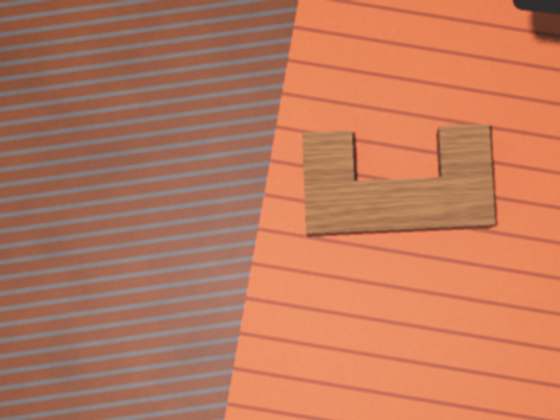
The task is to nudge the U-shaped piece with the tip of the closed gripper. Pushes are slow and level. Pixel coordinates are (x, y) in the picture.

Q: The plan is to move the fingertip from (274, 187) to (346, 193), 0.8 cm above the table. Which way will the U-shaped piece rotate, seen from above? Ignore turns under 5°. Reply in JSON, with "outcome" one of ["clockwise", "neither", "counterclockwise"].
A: {"outcome": "neither"}
